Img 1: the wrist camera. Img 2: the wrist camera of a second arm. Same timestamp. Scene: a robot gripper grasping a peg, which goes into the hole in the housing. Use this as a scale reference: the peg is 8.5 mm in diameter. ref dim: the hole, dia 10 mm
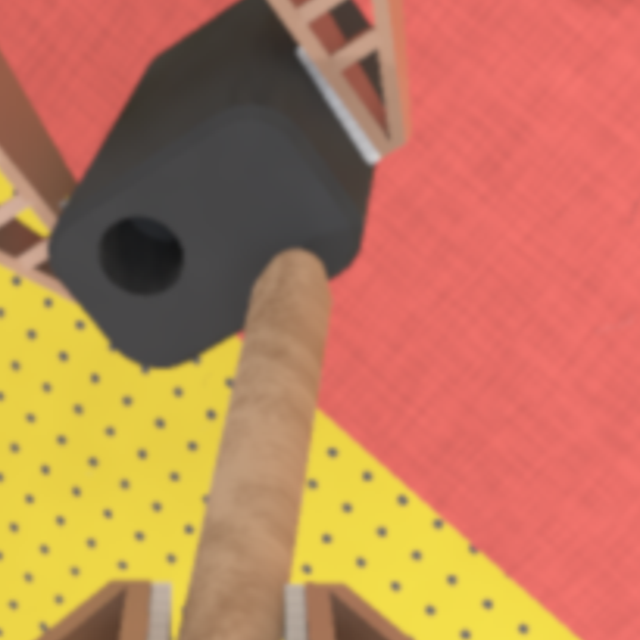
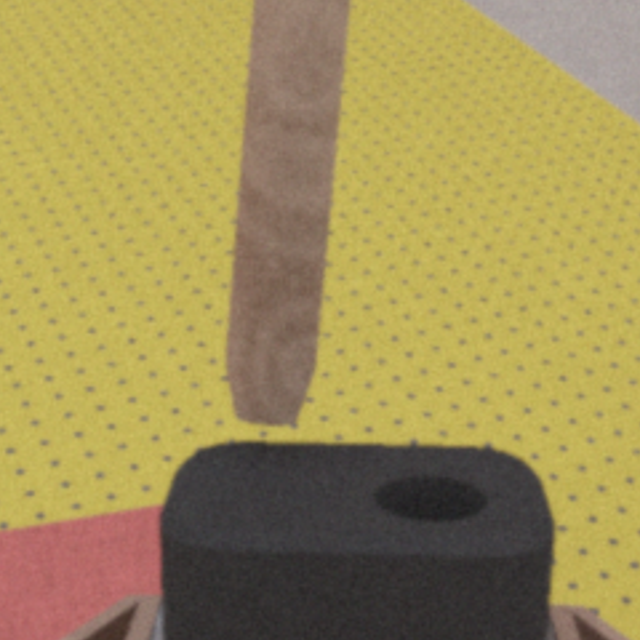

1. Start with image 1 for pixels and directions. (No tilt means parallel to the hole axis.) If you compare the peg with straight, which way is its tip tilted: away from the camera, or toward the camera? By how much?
Toward the camera, 7 degrees
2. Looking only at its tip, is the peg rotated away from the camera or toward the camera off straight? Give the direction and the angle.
Toward the camera, 7°
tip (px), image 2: (265, 418)
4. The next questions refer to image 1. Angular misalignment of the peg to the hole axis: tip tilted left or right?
left
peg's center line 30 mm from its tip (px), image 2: (294, 90)
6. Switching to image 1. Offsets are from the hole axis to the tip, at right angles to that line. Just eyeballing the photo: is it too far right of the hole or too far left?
It's too far right.
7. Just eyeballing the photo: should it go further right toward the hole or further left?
It should go further left.
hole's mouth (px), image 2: (430, 498)
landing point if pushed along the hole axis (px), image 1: (300, 258)
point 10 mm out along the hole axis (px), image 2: (435, 389)
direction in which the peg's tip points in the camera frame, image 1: [0.14, -0.59, 0.80]
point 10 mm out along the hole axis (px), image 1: (123, 296)
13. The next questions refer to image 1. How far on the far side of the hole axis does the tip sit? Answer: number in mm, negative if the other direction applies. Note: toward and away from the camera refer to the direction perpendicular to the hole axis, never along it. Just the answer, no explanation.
-6.3
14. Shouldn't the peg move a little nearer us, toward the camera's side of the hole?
No
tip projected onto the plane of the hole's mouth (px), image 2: (265, 452)
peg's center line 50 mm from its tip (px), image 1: (236, 603)
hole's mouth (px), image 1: (141, 256)
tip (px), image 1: (297, 272)
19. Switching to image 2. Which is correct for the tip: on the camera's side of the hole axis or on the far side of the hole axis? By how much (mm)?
far side, 10.0 mm
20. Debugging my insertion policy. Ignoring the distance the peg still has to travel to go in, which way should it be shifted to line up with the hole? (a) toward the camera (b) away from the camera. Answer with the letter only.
a
